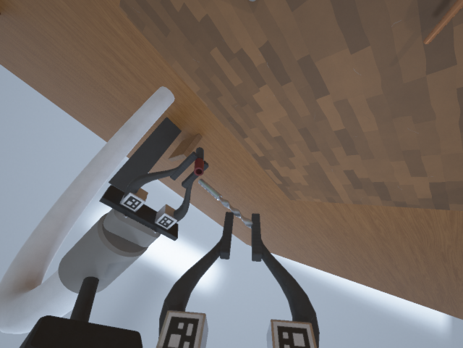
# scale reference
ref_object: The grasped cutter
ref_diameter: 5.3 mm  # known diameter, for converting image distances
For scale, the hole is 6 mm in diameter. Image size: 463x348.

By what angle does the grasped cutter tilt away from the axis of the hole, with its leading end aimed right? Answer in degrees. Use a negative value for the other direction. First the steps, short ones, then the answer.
Leading end at (200, 180)
50 mm back along its center line: (234, 210)
If it were straight, that would be at (199, 220)
The difference has a component of 35.5 px right
At about 1.35 px/mm, that's 35.5 / 1.35 = 26.3 mm
Its tail end leans asin(26.3 / 50) = 32° that way, so its leading end points left
Answer: -32

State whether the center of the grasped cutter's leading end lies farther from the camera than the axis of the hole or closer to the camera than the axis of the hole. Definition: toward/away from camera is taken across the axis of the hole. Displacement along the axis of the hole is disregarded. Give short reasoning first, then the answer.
Leading end at (200, 180), hole at (198, 171)
Gap along the axis ≈ 2.1 mm
Pushed straight in, it lands at (200, 179)
Its miss has a component of 7.8 px farther from the camera
Scale that way ≈ 0.91 px/mm
Offset = 7.8 / 0.91 = 8.6 mm
Answer: Farther
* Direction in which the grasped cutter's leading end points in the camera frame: [-0.63, -0.44, 0.64]
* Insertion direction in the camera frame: [-0.12, -0.55, 0.82]
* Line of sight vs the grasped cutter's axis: 43 deg
